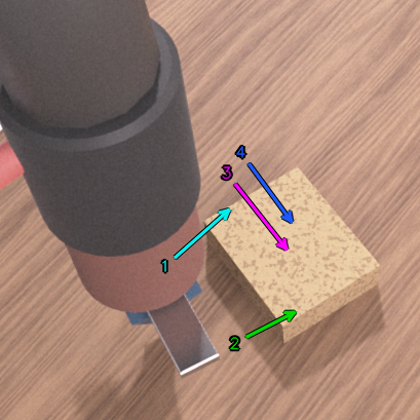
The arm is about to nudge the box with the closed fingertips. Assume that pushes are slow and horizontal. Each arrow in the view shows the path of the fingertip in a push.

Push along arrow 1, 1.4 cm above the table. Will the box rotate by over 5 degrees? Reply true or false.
true
